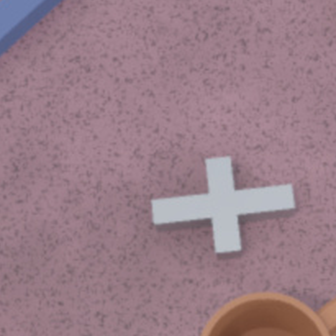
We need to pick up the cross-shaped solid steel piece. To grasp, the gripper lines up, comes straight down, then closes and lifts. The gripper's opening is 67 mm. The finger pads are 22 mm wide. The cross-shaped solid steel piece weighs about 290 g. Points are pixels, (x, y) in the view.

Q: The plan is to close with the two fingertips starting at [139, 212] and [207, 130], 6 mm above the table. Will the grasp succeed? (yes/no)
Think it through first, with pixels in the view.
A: Way in: clear.
The fingers overlap it by 13 mm from their tips.
They meet a corner or a slope.
That's too steep for friction to hold.
Answer: no
